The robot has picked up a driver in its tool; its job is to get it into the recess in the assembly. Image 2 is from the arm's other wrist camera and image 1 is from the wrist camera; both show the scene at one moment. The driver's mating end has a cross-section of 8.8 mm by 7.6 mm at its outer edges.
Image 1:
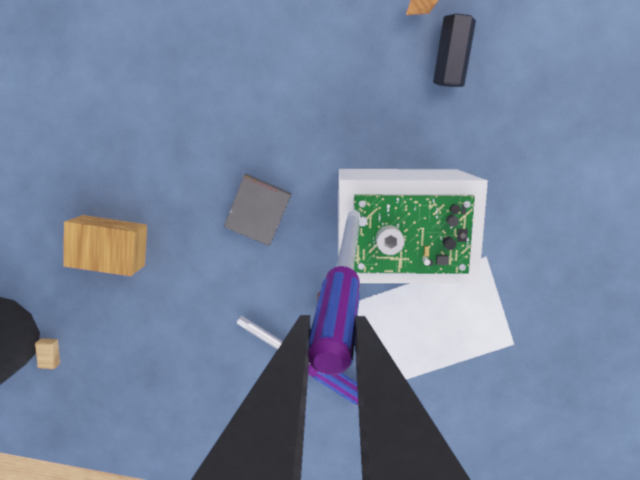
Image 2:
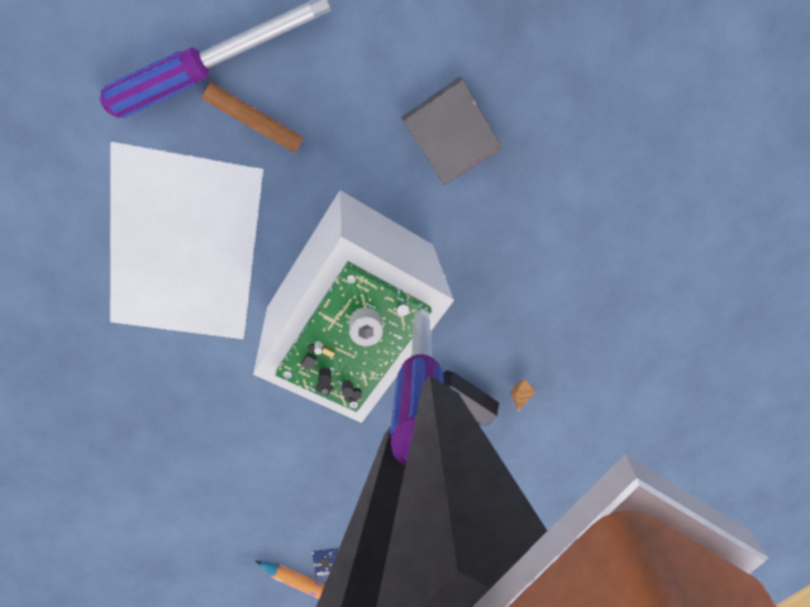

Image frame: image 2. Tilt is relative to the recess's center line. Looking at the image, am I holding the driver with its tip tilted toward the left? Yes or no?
No
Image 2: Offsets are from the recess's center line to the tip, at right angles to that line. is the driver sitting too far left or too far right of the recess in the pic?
too far right
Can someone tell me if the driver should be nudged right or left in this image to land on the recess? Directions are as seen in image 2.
It should be nudged left.
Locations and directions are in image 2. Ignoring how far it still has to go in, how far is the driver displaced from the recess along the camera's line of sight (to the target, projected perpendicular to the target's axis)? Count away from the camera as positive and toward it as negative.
-6 mm
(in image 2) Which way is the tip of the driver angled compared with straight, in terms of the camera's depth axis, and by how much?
Away from the camera, 14°
